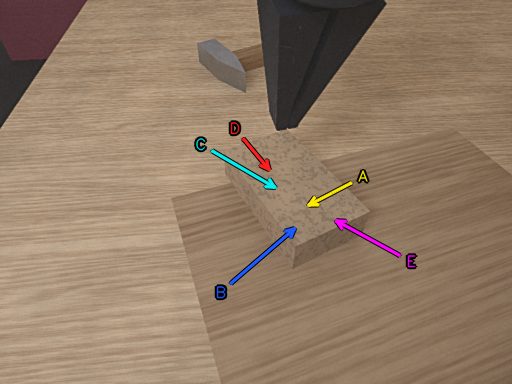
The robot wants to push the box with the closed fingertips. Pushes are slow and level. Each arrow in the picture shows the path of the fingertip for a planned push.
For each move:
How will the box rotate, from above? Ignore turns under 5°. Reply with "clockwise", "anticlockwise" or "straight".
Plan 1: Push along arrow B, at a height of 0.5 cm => anticlockwise
